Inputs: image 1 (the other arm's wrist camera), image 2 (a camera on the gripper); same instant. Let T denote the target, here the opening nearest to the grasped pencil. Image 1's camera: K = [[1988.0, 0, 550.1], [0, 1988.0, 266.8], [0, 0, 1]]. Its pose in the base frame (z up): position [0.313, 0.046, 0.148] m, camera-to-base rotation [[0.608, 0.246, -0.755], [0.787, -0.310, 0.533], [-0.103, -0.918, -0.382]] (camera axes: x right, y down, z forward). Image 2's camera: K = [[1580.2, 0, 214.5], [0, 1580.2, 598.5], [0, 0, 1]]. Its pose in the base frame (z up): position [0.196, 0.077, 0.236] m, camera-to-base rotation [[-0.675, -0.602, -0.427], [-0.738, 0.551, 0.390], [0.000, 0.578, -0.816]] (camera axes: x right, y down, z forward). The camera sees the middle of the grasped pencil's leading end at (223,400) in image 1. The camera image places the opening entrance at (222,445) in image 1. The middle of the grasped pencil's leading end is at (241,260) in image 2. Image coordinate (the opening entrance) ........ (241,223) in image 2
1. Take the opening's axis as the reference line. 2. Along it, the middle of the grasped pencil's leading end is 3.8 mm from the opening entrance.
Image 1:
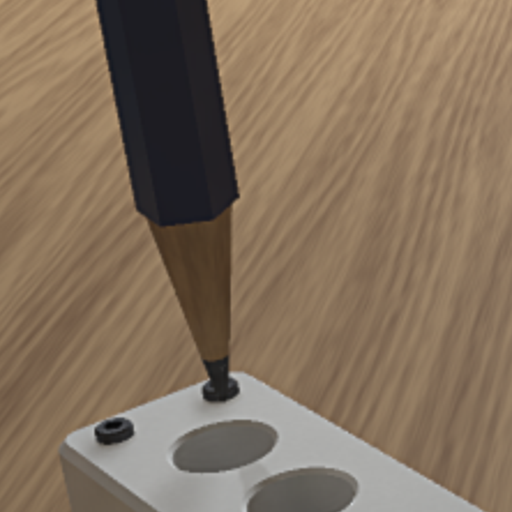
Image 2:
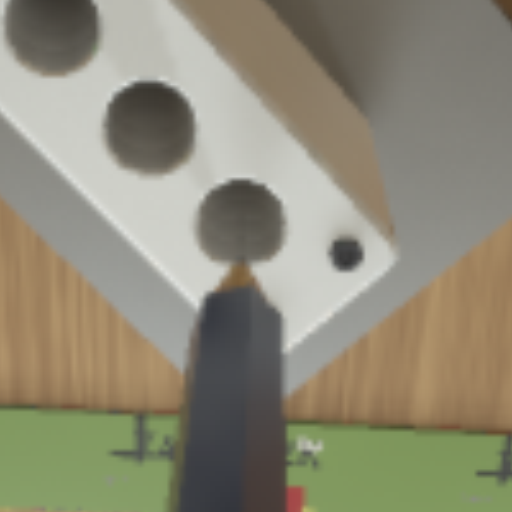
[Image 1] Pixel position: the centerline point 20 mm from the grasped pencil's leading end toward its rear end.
(193,231)
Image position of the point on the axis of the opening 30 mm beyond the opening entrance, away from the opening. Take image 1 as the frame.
(172,177)
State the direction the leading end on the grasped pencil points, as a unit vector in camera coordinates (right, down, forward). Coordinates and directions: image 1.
[0.08, 0.88, 0.47]
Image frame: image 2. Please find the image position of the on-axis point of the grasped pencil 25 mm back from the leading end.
(236,335)
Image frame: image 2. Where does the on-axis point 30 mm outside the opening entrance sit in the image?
(244,334)
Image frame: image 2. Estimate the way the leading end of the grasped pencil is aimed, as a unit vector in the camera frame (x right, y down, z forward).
[0.03, -0.50, 0.87]
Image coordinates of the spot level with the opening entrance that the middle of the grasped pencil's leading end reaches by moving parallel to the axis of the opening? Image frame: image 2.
(240,248)
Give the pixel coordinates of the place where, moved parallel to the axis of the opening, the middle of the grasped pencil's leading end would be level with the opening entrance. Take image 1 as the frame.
(229,432)
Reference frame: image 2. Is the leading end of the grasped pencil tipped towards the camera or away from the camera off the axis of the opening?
away
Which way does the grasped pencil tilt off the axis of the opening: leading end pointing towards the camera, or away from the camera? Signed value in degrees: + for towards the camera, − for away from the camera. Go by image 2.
-5
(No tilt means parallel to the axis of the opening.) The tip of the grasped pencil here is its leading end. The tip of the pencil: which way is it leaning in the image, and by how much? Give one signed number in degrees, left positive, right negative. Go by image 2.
-2°
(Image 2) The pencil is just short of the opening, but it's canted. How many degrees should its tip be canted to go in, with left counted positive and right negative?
+2°
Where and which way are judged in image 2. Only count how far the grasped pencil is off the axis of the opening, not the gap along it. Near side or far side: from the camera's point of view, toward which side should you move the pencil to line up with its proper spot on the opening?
Near side
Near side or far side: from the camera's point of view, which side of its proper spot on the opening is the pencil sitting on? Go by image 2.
Far side
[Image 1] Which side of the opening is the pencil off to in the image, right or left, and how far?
Right, 1 mm
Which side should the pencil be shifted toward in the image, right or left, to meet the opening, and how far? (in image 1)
Left, 1 mm
